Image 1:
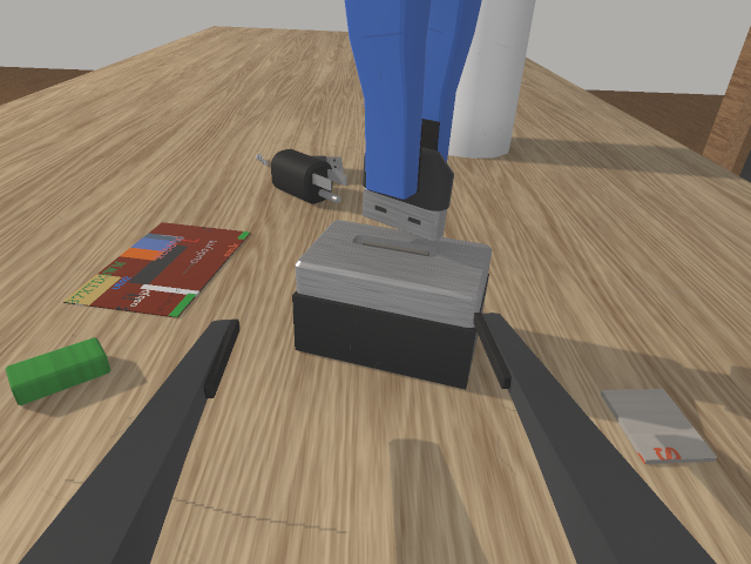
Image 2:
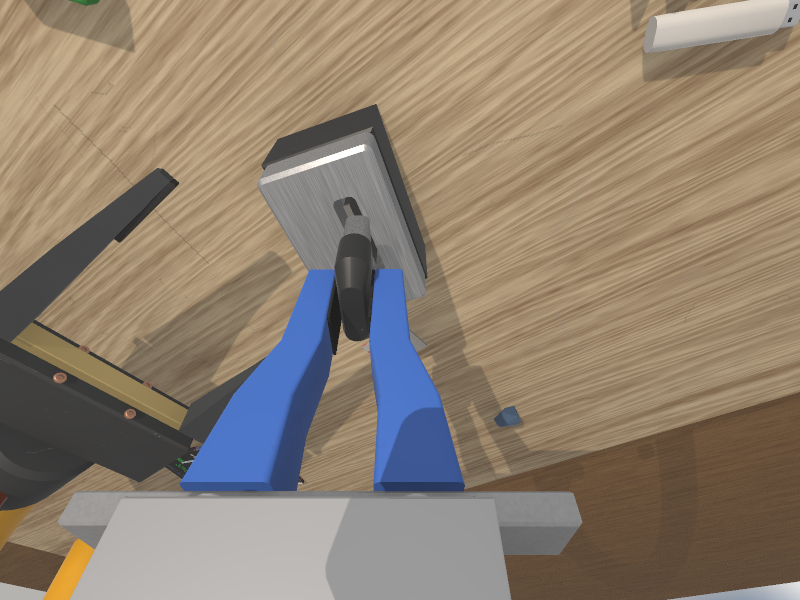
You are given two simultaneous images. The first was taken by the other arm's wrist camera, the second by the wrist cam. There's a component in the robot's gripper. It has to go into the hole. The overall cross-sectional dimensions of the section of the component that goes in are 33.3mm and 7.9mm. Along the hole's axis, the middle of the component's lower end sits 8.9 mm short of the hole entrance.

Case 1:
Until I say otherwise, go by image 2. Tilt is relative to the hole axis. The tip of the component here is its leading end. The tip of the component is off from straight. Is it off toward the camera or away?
toward

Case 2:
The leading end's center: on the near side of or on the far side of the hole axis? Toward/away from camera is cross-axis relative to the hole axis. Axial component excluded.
Far side

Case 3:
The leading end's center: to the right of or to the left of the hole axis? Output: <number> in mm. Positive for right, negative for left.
1.0

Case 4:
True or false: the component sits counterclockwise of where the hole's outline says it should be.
False.
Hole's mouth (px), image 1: x=395, y=245
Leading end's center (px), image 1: x=401, y=225
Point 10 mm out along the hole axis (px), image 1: x=397, y=221
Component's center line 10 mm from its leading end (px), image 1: x=404, y=200
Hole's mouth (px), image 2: x=360, y=238
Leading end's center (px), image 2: x=361, y=255
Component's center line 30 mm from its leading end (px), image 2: x=354, y=316
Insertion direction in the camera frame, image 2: [0.00, -0.66, 0.75]
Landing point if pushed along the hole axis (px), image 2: x=362, y=242
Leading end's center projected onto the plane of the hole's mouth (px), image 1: x=400, y=246
